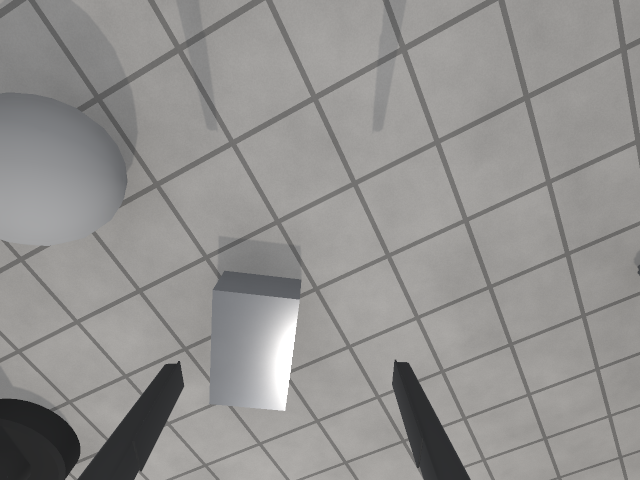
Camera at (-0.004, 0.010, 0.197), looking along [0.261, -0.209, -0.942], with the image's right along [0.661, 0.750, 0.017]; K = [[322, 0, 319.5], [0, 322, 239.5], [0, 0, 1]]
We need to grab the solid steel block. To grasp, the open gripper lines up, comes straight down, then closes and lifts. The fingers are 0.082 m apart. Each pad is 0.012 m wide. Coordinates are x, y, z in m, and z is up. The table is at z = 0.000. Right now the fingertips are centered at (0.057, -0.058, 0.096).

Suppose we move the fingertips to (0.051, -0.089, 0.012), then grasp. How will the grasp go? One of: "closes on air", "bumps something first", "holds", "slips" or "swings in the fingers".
swings in the fingers

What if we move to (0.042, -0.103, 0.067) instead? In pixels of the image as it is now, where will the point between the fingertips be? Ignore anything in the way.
(206, 362)
